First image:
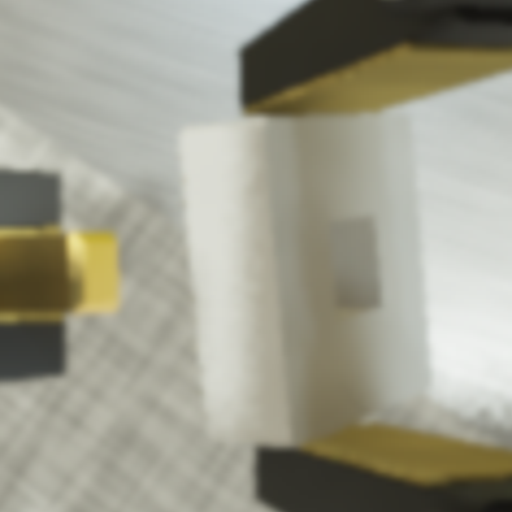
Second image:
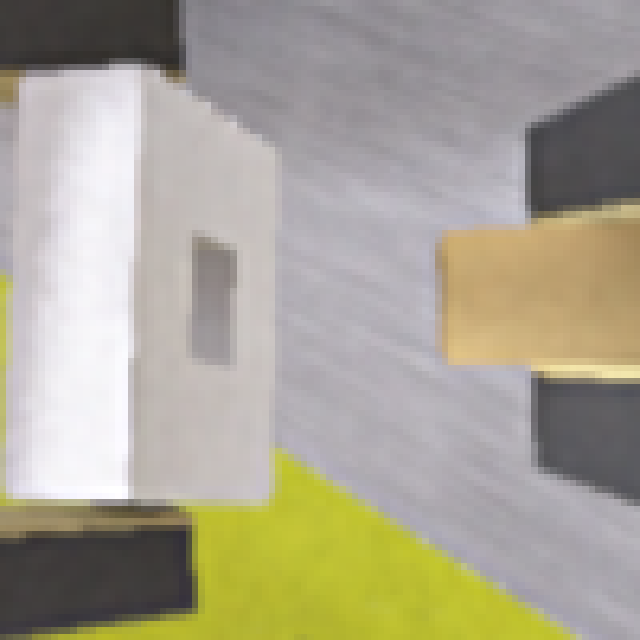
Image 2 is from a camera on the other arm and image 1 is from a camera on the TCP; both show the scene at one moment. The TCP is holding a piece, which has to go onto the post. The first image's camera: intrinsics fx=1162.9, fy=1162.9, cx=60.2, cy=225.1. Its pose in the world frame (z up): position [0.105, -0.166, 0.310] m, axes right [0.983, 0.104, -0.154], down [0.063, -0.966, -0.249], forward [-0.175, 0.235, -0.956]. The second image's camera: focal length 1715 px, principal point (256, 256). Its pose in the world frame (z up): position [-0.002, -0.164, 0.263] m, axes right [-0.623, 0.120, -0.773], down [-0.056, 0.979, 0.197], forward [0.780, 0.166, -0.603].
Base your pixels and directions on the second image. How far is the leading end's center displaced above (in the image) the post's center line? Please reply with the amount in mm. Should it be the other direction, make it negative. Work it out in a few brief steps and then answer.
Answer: Leading end at (213, 302), post at (454, 298)
Gap along the axis ≈ 21.0 mm
Pushed straight on, it lands at (465, 295)
Its miss has a component of 2.5 px toward the top of the picture
Scale that way ≈ 13.61 px/mm
Offset = 2.5 / 13.61 = 0.2 mm
=> 0.2
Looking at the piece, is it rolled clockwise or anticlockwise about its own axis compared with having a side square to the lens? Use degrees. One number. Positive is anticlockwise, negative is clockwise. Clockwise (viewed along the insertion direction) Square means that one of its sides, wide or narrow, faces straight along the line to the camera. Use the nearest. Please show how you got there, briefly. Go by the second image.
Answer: Across its leading end, its midline runs from (208, 501) to (218, 109)
Square to the camera, that would run from (216, 500) to (210, 105)
So it's rolled about 7° anticlockwise
=> 7
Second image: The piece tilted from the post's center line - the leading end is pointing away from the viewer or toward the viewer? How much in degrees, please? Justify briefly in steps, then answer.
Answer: Leading end at (213, 302)
10 mm back along its center line: (98, 304)
If it were straight, that would be at (104, 305)
The difference has a component of 7.1 px toward the viewer
At about 6.28 px/mm, that's 7.1 / 6.28 = 1.1 mm
Its tail end leans asin(1.1 / 10) = 6° that way, so its leading end points away from the viewer
=> away, 6°
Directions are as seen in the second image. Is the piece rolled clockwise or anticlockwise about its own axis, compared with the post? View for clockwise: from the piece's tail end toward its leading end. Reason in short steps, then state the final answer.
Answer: Across its leading end, its midline runs from (208, 501) to (218, 109)
Matched to the post, that would run from (216, 500) to (210, 105)
So it's rolled about 6° anticlockwise
=> anticlockwise
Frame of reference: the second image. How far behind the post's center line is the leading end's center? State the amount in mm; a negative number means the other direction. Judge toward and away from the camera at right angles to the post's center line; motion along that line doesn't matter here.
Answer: 2.5
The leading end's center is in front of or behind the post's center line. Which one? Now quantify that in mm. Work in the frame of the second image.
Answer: behind, 2.5 mm
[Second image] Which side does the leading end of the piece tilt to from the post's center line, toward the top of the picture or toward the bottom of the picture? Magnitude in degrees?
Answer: 0°
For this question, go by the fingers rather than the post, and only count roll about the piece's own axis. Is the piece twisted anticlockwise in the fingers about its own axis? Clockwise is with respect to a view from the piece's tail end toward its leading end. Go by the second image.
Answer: yes
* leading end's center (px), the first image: (274, 268)
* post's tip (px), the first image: (101, 272)
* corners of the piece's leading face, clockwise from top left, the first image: (176, 128), (332, 121), (355, 383), (205, 443)
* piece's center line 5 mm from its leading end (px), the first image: (315, 267)
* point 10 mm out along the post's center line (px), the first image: (175, 269)
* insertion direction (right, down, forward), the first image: [-0.81, 0.05, 0.58]
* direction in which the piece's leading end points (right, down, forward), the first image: [-0.74, 0.05, 0.67]
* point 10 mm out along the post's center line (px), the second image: (327, 301)
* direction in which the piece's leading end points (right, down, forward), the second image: [0.94, -0.03, -0.33]
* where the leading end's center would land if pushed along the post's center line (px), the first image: (113, 273)
